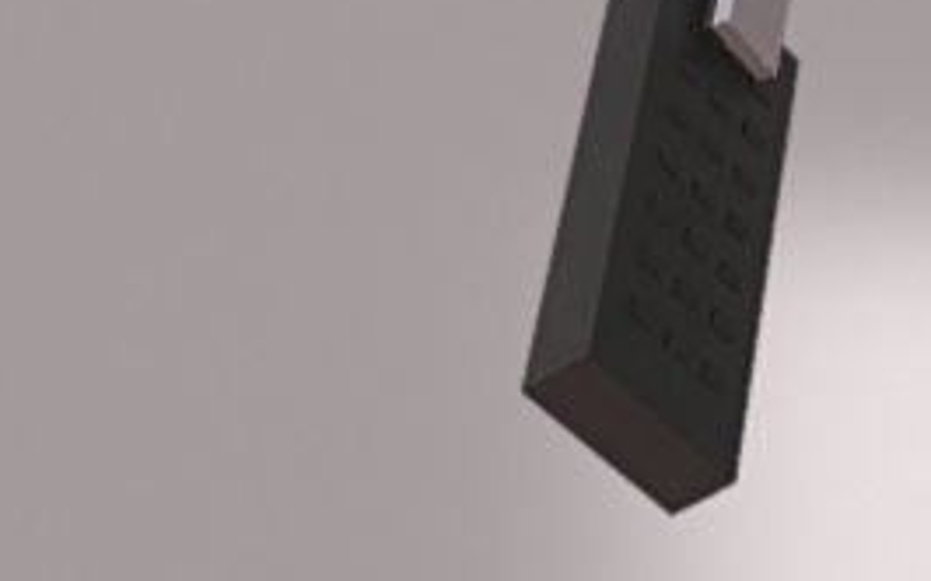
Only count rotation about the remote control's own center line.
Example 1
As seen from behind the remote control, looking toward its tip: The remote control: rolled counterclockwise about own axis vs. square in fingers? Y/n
No

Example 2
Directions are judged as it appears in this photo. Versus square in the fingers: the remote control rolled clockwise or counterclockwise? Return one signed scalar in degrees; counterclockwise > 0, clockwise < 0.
6
